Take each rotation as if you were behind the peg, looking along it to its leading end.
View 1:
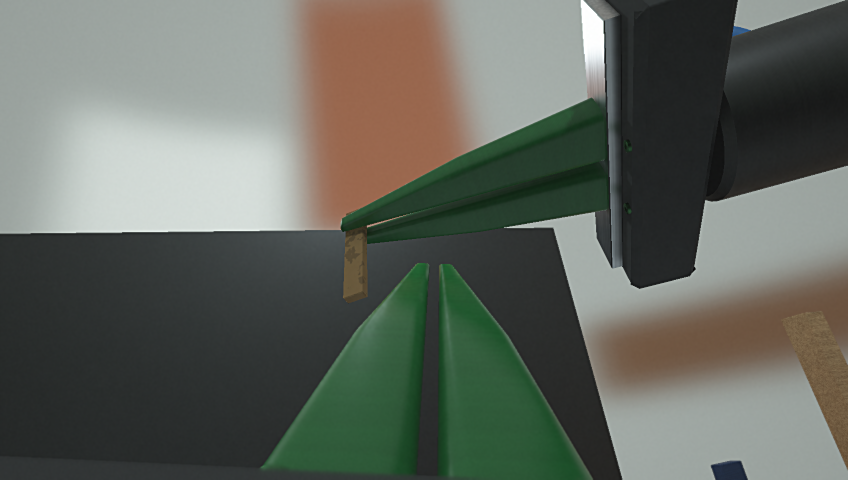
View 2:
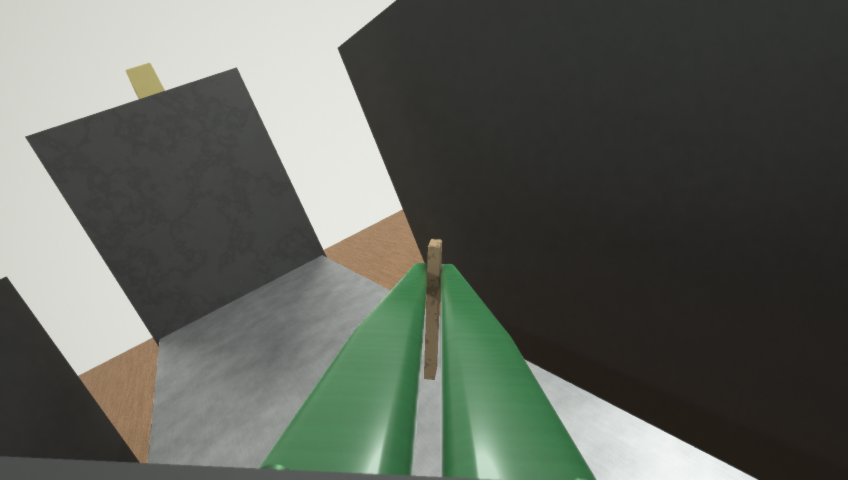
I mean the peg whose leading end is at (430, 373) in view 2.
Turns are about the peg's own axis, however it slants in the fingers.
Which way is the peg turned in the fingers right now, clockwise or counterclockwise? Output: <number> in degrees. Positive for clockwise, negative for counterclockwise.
+5
